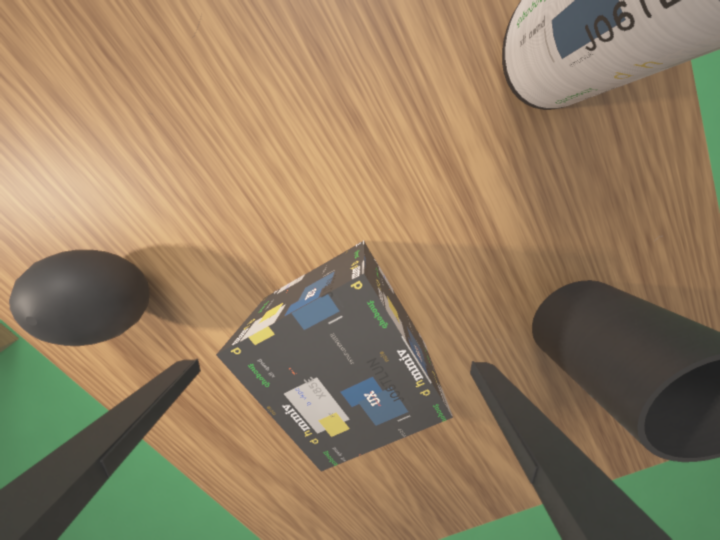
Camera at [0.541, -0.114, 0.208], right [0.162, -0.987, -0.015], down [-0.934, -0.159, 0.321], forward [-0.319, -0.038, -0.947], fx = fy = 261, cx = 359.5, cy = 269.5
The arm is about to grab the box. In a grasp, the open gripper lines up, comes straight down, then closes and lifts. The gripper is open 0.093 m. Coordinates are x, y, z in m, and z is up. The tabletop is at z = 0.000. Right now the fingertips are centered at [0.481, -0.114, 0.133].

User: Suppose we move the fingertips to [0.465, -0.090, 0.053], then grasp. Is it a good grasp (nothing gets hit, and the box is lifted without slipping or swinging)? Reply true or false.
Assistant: false

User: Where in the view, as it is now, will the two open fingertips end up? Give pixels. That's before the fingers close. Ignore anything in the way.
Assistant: [237, 297] and [379, 298]

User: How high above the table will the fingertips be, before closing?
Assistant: 0.053 m
